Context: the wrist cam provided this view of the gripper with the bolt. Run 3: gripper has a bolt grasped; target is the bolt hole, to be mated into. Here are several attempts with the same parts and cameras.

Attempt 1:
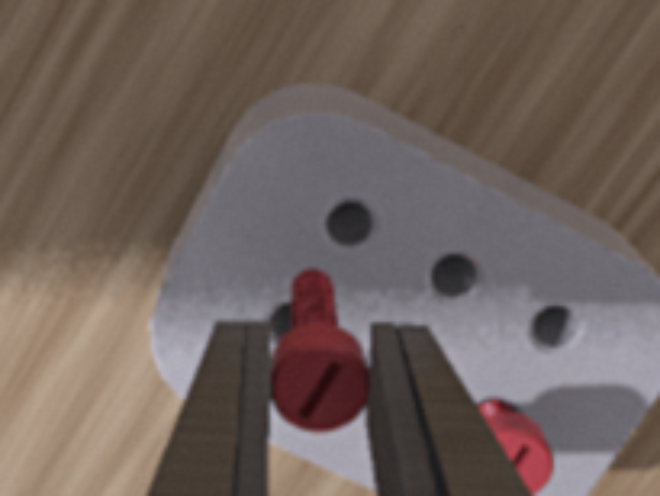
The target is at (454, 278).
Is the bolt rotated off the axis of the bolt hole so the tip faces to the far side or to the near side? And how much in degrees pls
0°
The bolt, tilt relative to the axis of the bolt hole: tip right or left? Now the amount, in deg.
0°
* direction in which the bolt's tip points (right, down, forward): [0.00, -0.32, 0.95]
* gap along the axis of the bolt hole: 4.1 mm

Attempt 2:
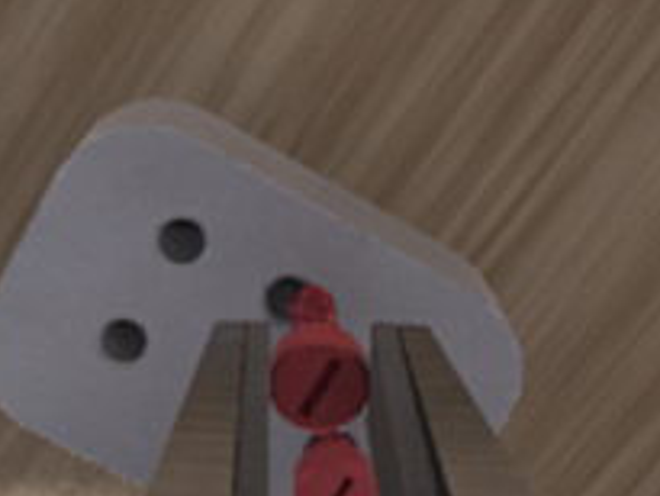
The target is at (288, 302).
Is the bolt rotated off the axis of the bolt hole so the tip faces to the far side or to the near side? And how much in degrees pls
3° to the far side
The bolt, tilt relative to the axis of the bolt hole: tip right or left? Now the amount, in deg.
0°
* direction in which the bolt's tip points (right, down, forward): [0.01, -0.24, 0.97]
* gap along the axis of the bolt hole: 0.3 mm
